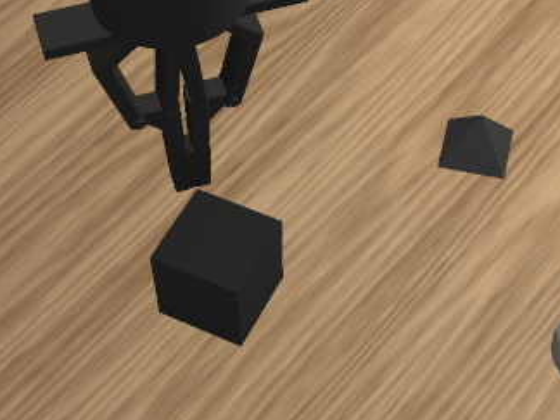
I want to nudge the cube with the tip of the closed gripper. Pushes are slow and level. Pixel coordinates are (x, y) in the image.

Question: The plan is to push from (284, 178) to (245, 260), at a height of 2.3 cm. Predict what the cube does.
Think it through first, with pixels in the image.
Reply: In the image, it goes mostly down.
The center of mass is at (219, 267).
The push's line passes right of the center of mass.
Pushing down, right of the center of mass, turns it clockwise.
Answer: It slides, and turns clockwise by about 20° (seen from above).
